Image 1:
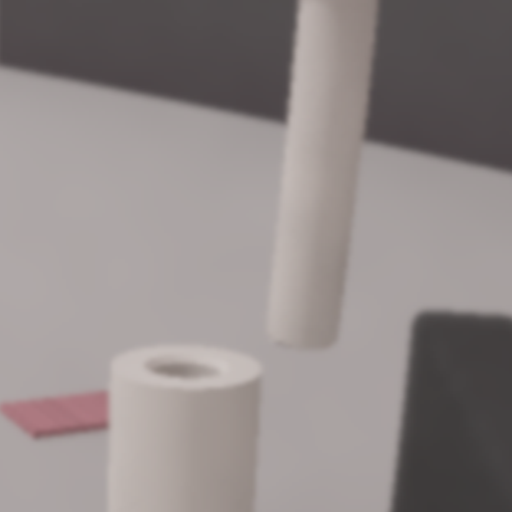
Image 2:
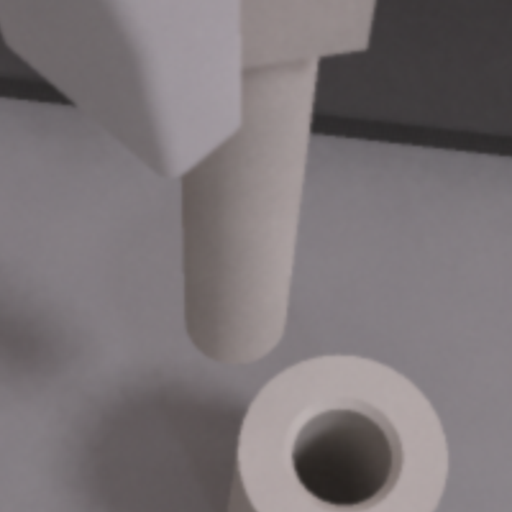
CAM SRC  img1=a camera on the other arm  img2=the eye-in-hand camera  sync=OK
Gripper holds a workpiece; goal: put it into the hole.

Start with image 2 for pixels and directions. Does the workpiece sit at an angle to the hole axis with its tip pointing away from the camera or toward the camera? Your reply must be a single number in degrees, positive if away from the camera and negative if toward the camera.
-5

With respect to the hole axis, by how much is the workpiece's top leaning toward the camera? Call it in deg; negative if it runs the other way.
-5

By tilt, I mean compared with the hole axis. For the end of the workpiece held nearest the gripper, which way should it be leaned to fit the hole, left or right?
right

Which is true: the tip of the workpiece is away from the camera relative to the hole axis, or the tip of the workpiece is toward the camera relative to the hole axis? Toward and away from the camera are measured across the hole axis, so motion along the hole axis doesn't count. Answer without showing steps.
Away

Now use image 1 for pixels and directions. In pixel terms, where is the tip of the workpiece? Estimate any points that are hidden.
(301, 338)

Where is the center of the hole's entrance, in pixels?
(186, 366)

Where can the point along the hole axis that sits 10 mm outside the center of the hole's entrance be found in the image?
(188, 314)

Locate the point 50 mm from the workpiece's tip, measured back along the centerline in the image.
(332, 69)

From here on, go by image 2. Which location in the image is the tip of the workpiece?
(234, 321)

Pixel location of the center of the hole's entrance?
(343, 454)

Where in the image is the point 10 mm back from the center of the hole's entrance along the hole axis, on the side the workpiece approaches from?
(352, 433)

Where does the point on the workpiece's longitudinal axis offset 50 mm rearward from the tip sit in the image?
(246, 95)

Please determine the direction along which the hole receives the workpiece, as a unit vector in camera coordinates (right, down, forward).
[-0.04, 0.34, 0.94]

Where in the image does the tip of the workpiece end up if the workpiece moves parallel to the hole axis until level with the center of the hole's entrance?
(232, 341)

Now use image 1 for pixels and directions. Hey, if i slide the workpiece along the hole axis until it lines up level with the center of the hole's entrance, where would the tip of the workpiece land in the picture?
(299, 379)
